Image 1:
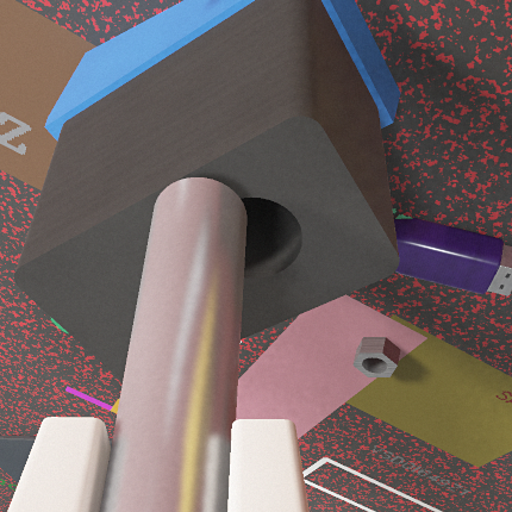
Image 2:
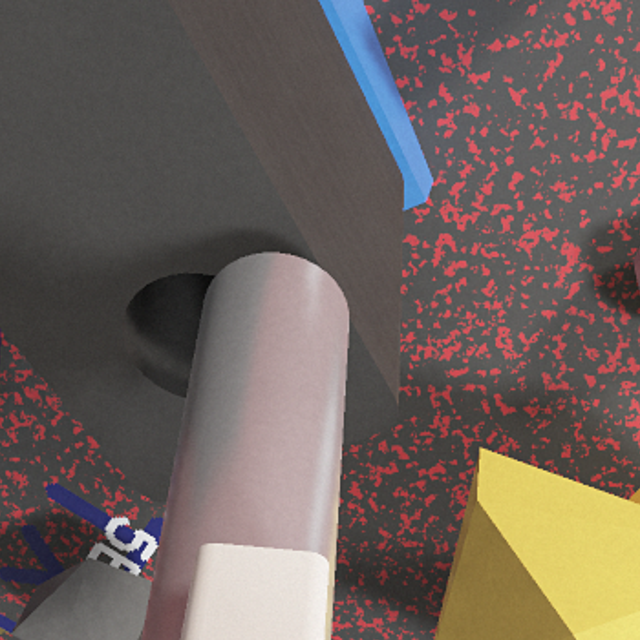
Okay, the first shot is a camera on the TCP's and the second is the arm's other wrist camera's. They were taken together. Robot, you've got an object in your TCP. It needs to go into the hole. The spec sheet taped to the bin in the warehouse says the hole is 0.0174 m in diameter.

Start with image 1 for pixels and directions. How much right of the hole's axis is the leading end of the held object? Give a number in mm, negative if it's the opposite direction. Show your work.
Leading end at (201, 212), hole at (252, 239)
Gap along the axis ≈ 4.1 mm
Pushed straight in, it lands at (202, 197)
Its miss has a component of 53.0 px left
Scale that way ≈ 5.88 px/mm
Offset = 53.0 / 5.88 = 9.0 mm
Answer: -9.0

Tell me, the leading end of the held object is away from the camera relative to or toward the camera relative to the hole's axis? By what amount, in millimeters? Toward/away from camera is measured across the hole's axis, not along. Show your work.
Image 1: leading end at (201, 212), hole at (252, 239)
Image 2: leading end at (277, 308), hole at (200, 340)
Let g be the gap along the axis, d the offset away from image 1's camera, and s the offset to the right in image 1
s ≈ -9.0 mm
In image 1 it looks -4.0 mm out along the axis: 0.62 g + 0.79 d + 0.04 s = -4.0
In image 2 it looks 7.2 mm across the axis (right is positive): -1.0 d + 0.06 s = 7.2
Solving: g = 4.0 mm, d = -7.7 mm
Answer: 7.7 mm toward

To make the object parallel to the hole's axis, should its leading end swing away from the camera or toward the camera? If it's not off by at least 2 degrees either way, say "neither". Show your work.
If it were straight, the object would be seen about 36° from end-on
It's seen about 36° from end-on
Its back end leans 36 - 36 = 0°
Answer: neither
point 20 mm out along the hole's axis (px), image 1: (249, 319)
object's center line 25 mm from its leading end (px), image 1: (188, 318)
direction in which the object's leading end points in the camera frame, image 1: [0.03, -0.78, 0.63]
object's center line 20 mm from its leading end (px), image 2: (262, 434)
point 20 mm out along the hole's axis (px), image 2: (177, 462)
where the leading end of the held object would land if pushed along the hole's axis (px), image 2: (280, 285)

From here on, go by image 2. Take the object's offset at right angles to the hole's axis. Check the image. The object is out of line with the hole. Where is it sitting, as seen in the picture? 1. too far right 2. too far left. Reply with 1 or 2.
1

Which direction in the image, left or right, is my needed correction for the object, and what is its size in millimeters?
Left, 7.6 mm
